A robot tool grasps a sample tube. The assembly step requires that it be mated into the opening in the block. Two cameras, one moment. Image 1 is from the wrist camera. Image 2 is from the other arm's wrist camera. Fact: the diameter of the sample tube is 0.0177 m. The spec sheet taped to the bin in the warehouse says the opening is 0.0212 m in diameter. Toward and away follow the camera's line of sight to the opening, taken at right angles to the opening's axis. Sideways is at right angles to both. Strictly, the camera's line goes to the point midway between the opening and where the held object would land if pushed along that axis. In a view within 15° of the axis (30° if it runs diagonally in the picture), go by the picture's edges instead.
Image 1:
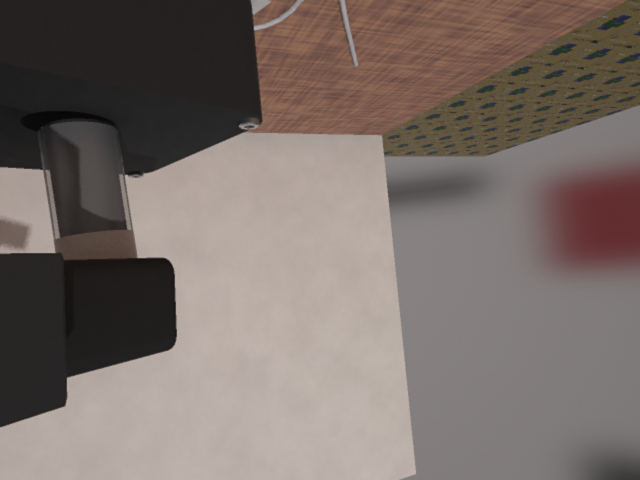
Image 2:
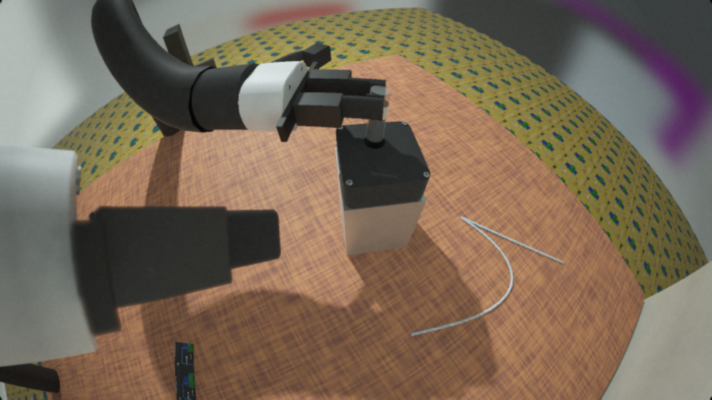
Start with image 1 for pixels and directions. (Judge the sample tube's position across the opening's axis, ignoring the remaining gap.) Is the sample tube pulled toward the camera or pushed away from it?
pulled
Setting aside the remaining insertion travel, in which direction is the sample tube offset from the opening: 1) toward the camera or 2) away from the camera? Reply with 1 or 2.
1
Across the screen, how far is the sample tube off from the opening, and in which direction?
1.9 mm to the right
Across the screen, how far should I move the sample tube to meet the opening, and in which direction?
1.9 mm to the left
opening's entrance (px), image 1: (69, 124)
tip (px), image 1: (78, 129)
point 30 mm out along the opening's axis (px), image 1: (78, 242)
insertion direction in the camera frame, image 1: [-0.09, -0.99, 0.03]
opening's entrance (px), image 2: (374, 141)
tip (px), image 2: (374, 137)
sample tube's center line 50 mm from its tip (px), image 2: (380, 93)
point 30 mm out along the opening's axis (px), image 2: (376, 117)
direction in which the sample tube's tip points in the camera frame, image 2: [-0.06, 0.60, 0.80]
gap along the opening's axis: 2.1 mm
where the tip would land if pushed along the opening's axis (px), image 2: (374, 138)
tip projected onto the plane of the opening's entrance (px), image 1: (77, 120)
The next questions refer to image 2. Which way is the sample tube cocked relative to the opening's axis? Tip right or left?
left
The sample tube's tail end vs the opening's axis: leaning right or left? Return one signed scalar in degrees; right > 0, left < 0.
2.6
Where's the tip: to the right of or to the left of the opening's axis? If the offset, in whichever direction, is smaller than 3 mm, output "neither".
neither
